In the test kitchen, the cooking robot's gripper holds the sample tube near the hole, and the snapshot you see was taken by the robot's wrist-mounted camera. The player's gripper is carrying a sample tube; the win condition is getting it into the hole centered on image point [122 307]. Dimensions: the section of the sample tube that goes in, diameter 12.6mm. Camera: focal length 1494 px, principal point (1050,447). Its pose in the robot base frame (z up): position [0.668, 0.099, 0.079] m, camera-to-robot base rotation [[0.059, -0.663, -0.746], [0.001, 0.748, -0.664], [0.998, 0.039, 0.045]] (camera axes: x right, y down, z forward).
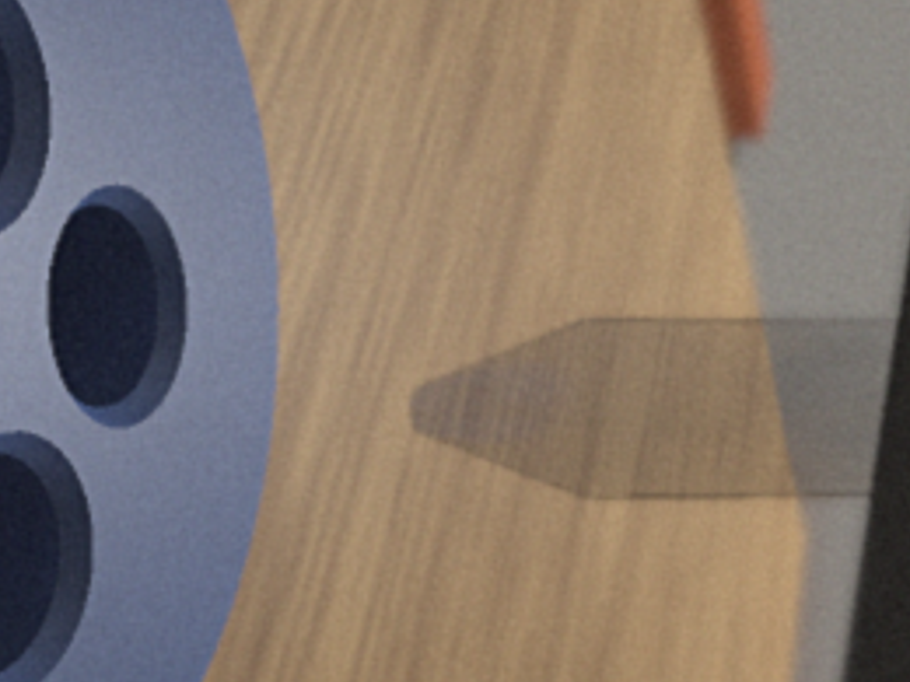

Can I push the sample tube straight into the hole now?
Not yet. Swing the sample tube's tail end 2° toward the bottom of the picture and 4° to the near side, pivoting on its leading end. Shift the sample tube 6.0 mm toward the top of the picture and 3.7 mm to the near side. Then push it straight in.
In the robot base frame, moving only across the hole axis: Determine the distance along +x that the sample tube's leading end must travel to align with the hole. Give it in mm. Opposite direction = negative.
6.8
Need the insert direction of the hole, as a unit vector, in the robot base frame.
[0.00, 0.00, -1.00]
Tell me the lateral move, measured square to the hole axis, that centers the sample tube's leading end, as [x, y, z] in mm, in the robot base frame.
[6.8, -1.8, 0.0]
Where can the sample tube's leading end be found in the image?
(416,409)
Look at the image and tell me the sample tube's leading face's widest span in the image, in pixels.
46 px
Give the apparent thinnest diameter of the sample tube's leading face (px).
14 px
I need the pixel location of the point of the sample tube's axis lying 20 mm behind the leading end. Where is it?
(717,408)
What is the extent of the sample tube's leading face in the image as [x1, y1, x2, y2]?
[409, 386, 423, 432]
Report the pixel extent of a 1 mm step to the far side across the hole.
9.0
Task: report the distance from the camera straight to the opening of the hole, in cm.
11.4 cm
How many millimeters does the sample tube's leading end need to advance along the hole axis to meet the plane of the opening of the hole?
17.4 mm
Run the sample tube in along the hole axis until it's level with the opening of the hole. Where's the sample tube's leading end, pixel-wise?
(152,399)
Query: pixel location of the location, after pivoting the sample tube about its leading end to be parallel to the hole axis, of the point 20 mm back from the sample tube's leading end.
(714,421)
